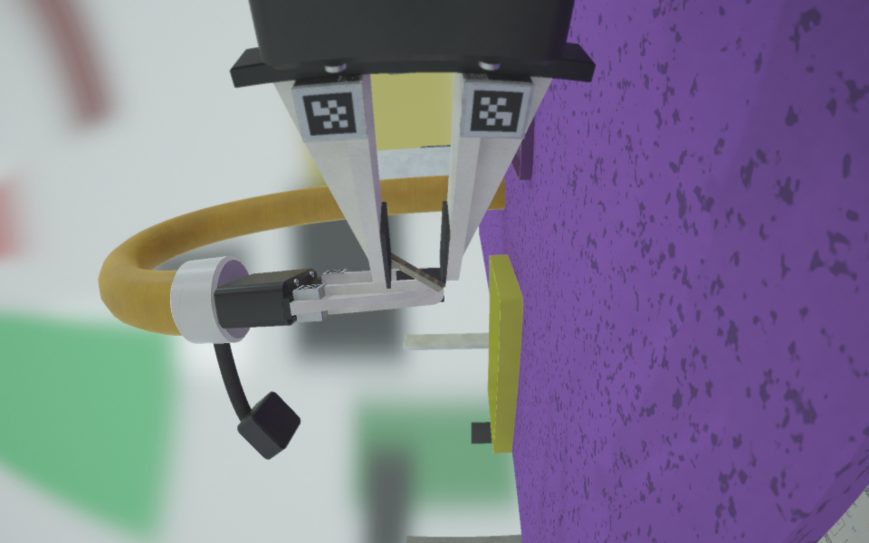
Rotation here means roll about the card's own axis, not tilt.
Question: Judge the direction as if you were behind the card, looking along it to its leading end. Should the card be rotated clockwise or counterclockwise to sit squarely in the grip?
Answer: counterclockwise
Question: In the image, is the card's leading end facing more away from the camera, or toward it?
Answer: away
